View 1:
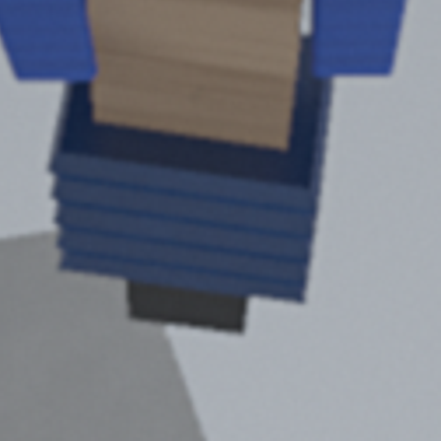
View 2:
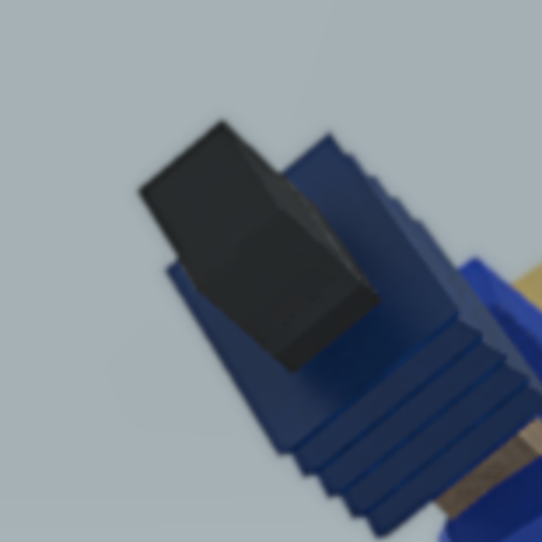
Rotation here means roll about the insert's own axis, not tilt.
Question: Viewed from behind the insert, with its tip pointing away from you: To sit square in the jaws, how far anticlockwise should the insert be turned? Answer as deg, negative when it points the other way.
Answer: 7.7
